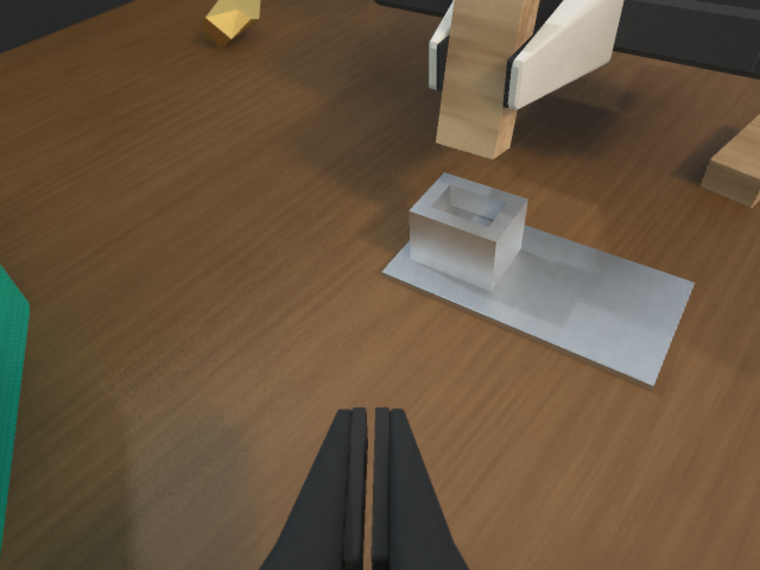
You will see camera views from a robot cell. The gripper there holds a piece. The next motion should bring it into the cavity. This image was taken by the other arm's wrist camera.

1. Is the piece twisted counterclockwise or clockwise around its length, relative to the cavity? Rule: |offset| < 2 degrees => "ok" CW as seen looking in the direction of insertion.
ok
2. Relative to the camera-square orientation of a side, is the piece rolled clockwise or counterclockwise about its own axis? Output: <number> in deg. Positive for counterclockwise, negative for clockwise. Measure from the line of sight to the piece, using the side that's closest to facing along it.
-22.3
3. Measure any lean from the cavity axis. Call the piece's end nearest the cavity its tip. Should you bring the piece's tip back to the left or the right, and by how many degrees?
The right, 5.7°
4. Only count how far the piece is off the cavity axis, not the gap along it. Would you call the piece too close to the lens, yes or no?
No
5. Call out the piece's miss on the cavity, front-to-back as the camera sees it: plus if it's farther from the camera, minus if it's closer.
+11 mm
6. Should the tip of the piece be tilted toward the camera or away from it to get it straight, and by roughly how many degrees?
Away from the camera, 12.9°
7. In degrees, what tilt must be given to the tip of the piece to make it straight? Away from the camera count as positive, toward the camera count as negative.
+12.9°
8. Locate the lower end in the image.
(472, 146)
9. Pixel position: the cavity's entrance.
(468, 204)
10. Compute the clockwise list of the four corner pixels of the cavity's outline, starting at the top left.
(450, 184), (507, 203), (488, 227), (430, 206)
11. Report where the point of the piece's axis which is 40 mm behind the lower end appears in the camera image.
(495, 8)
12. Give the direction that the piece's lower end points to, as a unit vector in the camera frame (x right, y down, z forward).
[-0.07, 0.82, 0.57]
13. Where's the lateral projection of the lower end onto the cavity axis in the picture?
(471, 165)
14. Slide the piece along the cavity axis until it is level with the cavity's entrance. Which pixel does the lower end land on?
(470, 185)
